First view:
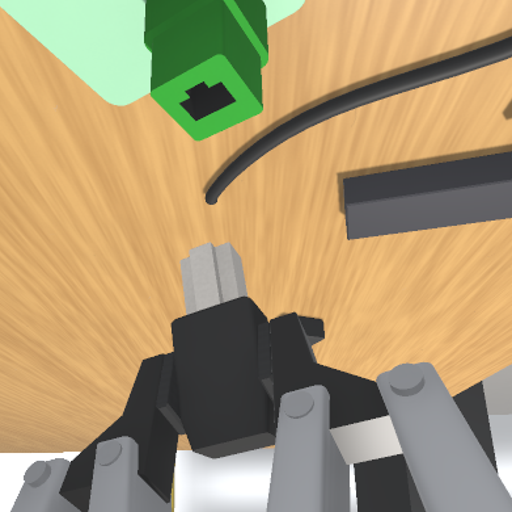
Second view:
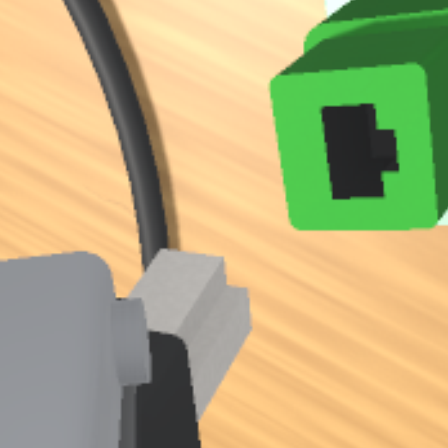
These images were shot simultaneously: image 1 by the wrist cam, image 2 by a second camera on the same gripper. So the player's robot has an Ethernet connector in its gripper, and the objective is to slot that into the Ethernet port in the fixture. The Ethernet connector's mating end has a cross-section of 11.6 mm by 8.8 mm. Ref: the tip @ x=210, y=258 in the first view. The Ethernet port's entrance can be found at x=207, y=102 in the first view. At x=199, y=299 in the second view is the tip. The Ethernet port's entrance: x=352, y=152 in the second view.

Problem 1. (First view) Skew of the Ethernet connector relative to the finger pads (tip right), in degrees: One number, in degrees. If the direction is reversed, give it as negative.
0

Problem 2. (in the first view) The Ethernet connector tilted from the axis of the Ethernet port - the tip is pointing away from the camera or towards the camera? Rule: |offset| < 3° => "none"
away

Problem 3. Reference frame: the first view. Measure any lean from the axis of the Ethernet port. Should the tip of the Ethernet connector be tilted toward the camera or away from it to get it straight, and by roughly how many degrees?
Toward the camera, 7°
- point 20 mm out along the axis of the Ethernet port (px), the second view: x=289, y=215

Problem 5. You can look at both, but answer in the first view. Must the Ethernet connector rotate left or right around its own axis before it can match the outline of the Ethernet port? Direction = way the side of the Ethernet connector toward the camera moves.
left

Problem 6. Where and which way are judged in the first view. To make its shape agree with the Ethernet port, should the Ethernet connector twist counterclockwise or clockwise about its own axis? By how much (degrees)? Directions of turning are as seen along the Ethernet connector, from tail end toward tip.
counterclockwise, 9°
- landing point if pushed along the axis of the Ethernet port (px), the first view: x=209, y=104

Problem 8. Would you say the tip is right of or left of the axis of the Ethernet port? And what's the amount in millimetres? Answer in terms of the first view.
right, 0.5 mm

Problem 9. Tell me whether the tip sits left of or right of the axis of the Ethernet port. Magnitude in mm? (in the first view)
right, 0.5 mm
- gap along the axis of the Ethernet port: 41.2 mm
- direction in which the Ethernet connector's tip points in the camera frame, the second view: [0.43, -0.67, 0.61]
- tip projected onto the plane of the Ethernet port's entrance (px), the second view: x=347, y=153
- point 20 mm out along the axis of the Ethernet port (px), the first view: x=208, y=173
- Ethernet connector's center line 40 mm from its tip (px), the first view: x=237, y=438

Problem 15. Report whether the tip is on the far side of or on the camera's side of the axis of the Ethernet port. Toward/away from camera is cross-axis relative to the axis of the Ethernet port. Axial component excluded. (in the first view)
far side

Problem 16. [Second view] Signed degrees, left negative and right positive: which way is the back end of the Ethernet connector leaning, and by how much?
+5°
